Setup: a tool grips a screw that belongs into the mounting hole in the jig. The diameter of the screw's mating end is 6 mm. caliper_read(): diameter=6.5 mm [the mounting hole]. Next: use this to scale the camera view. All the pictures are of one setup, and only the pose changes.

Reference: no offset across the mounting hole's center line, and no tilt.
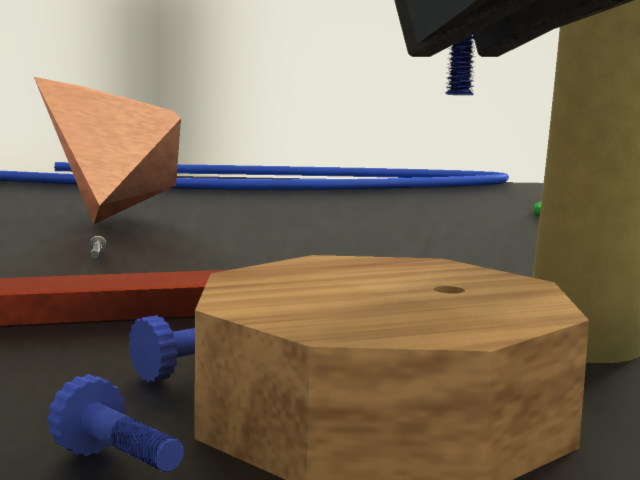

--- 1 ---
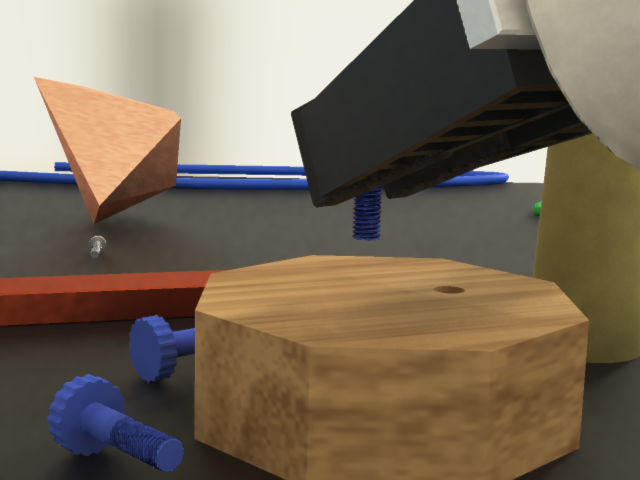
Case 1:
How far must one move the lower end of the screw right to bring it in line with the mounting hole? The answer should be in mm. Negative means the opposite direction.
18
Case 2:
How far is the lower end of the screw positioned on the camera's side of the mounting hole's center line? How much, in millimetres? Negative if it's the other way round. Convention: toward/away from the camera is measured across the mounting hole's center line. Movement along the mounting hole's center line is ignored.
-1
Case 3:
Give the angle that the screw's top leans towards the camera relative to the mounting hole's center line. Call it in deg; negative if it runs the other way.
0
